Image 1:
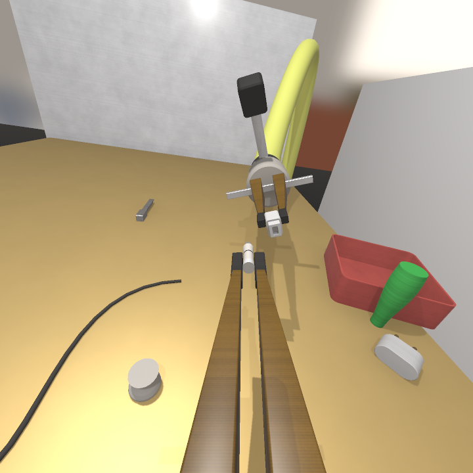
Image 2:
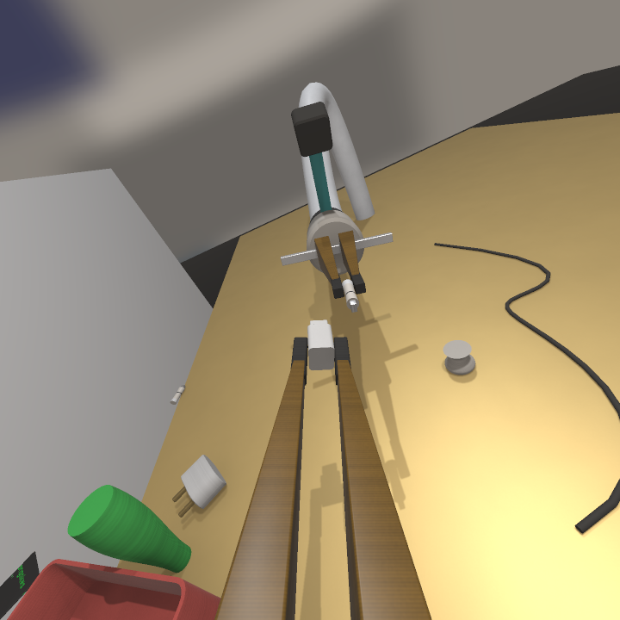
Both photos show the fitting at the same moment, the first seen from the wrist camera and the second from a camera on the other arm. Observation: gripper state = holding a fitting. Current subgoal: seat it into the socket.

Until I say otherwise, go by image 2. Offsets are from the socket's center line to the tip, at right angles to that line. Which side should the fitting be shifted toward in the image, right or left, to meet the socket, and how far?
Left, 22.2 mm
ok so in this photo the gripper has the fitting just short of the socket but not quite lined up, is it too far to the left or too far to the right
too far to the right
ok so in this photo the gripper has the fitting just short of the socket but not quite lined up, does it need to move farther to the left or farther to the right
farther to the left
